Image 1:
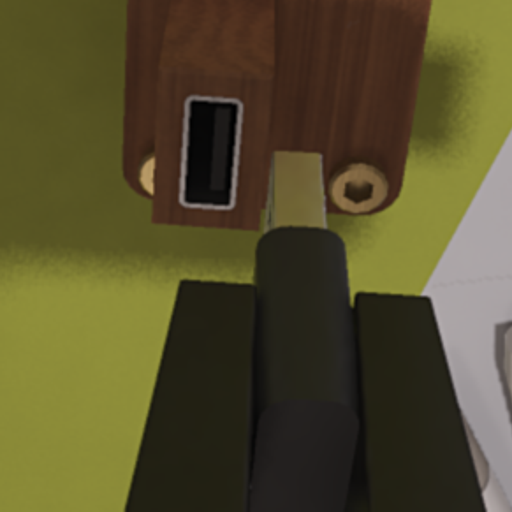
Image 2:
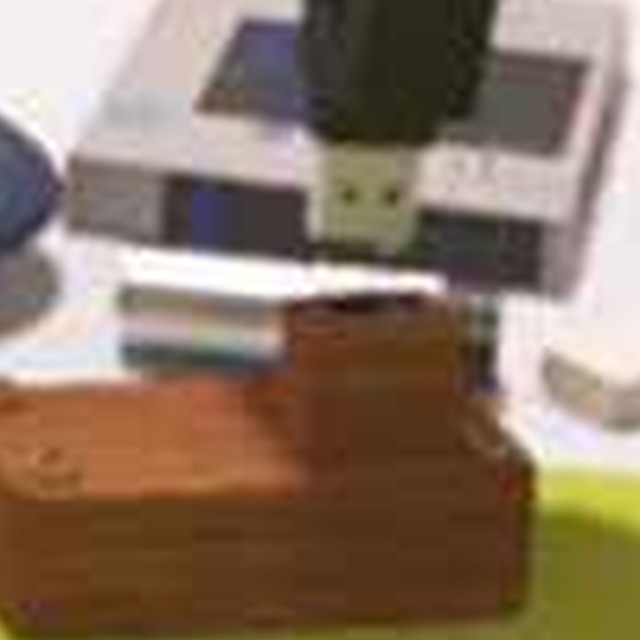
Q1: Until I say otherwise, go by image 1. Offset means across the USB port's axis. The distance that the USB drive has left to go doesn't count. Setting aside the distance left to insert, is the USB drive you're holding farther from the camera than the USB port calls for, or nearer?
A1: Farther

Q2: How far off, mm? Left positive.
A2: -7.9 mm

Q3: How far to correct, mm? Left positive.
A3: 7.9 mm

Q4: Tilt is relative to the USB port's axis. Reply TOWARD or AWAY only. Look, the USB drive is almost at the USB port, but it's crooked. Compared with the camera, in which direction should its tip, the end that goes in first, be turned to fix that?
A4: AWAY

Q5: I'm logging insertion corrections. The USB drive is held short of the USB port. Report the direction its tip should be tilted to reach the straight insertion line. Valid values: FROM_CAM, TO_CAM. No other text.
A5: FROM_CAM

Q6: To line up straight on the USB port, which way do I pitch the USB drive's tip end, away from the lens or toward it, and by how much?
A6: Away from the lens, 4°
